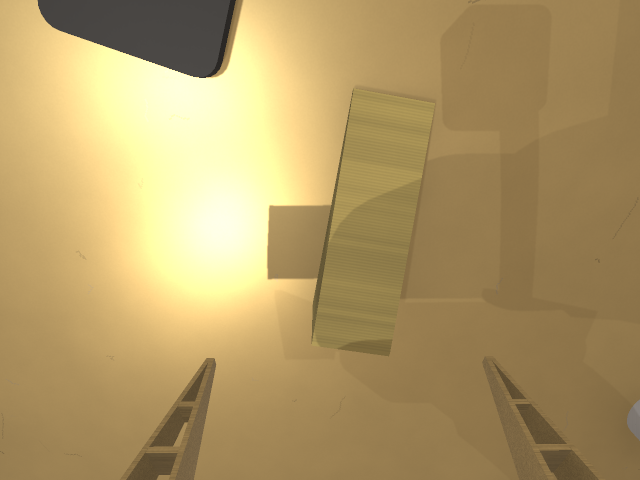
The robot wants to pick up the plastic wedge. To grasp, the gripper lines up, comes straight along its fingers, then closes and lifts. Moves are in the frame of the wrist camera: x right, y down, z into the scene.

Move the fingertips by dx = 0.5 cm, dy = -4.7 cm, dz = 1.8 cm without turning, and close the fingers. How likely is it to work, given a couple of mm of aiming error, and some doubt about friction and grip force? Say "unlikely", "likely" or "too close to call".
too close to call

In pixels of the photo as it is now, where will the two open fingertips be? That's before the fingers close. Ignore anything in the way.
[238, 233] and [476, 231]

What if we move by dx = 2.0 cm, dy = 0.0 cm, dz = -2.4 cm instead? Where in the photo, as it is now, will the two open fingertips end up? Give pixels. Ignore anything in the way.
[260, 386] and [584, 384]

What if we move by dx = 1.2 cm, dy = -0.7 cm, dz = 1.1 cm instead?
[252, 334] and [501, 332]

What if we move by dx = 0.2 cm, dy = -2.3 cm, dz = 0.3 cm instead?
[223, 298] and [486, 296]

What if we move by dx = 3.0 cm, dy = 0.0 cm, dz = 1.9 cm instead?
[300, 347] and [536, 345]

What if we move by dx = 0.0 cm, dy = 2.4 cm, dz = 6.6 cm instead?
[248, 366] and [431, 364]

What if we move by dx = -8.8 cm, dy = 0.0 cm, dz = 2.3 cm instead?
[22, 344] and [252, 342]

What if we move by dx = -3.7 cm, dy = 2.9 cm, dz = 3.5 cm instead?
[154, 399] and [369, 398]
